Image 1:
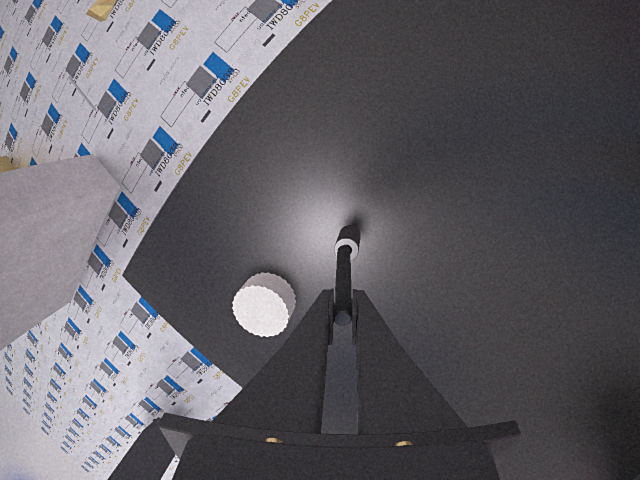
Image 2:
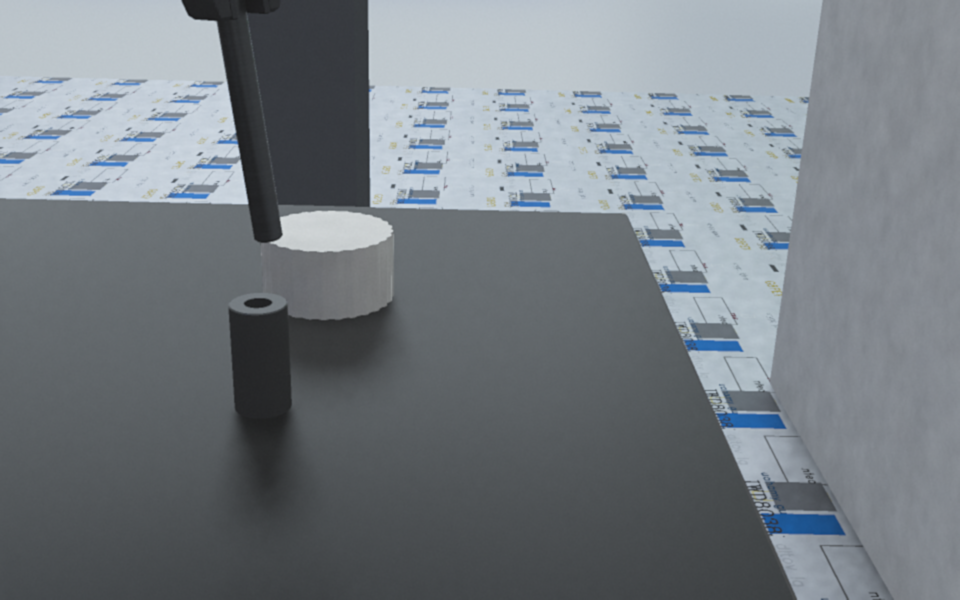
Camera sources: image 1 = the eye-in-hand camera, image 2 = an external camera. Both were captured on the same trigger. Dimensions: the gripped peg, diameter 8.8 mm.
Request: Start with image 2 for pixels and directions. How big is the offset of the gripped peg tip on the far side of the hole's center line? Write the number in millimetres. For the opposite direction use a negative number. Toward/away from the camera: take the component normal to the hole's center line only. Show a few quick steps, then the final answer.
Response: Image 2: leading end at (268, 238), hole at (258, 303)
Image 1: leading end at (343, 250), hole at (346, 250)
Let g be the gap along the axis, d the offset away from image 2's camera, and s the offset to the right in image 2
s ≈ 4.3 mm
In image 2 it looks 19.3 mm out along the axis: 0.93 g + 0.37 d = 19.3
In image 1 it looks 0.7 mm out along the axis: 0.35 g + 0.88 d - 0.33 s = 0.7
Solving: g = 23.5 mm, d = -6.9 mm
=> -6.9

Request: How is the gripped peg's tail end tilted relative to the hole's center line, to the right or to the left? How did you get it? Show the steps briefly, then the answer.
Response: Leading end at (268, 238)
50 mm back along its center line: (241, 74)
If it were straight, that would be at (261, 74)
The difference has a component of 20.1 px to the left
At about 3.55 px/mm, that's 20.1 / 3.55 = 5.7 mm
Its tail end leans asin(5.7 / 50) = 7° that way, so its leading end points to the right
=> Left

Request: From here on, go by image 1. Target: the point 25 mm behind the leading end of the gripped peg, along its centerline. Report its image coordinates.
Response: (343, 267)

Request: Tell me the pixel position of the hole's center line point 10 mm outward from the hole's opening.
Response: (345, 254)

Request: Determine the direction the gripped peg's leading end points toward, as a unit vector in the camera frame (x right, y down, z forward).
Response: [0.07, -0.38, 0.92]

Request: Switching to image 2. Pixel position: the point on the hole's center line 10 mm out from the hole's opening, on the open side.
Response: (256, 273)

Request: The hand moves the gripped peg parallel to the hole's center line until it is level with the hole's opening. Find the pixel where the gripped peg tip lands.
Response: (272, 310)

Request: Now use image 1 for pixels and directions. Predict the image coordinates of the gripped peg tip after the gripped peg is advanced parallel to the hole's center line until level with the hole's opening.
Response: (346, 239)

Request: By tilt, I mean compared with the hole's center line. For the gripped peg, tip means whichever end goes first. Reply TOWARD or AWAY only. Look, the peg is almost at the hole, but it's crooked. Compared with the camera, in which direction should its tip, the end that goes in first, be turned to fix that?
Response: AWAY

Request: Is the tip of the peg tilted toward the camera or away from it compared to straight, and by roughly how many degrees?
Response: Toward the camera, 3°
